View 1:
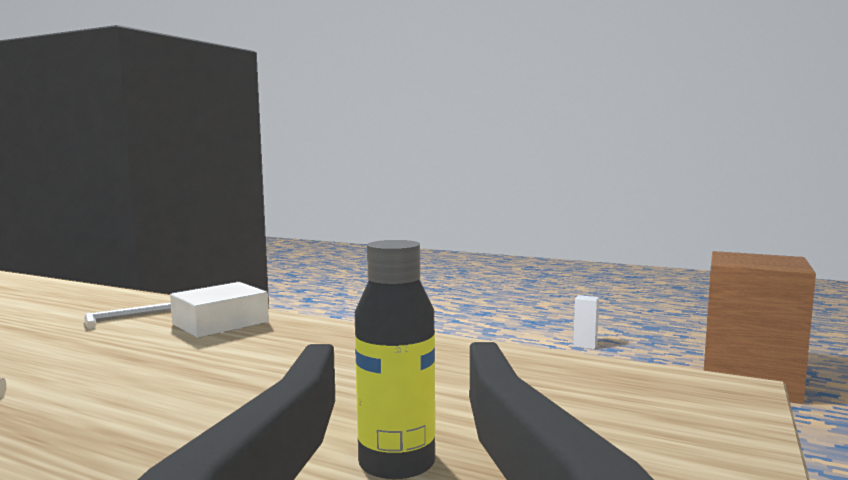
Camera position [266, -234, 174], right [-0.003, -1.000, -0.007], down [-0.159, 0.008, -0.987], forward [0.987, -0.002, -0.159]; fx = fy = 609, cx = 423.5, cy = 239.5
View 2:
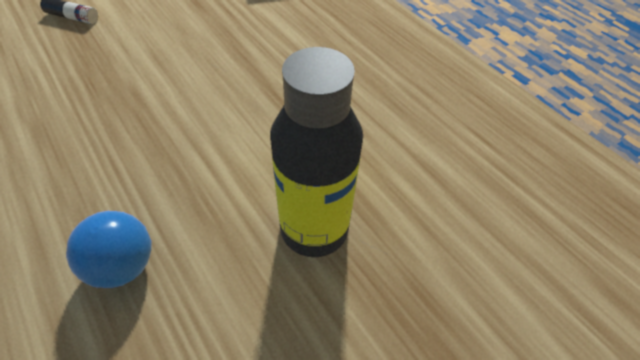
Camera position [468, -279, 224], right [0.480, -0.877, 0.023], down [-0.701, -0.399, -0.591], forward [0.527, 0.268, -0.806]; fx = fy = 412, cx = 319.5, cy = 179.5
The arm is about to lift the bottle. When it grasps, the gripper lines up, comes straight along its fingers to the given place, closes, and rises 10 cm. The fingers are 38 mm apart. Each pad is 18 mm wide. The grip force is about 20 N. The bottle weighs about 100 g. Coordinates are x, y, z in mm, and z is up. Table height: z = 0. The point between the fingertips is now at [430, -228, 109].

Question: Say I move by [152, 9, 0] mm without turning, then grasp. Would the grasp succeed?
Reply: Yes.

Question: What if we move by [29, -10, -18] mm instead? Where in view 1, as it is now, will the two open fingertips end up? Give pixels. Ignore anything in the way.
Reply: [380, 392] and [493, 390]

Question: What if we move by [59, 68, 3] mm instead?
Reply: [175, 310] and [276, 308]

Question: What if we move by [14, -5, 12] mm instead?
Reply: [355, 317] and [481, 316]

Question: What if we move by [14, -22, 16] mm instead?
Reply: [414, 307] and [540, 305]

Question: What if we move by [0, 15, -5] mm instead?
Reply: [281, 392] and [415, 390]

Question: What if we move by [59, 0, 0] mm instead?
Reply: [356, 315] and [457, 314]

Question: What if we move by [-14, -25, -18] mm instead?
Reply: [423, 457] and [566, 455]
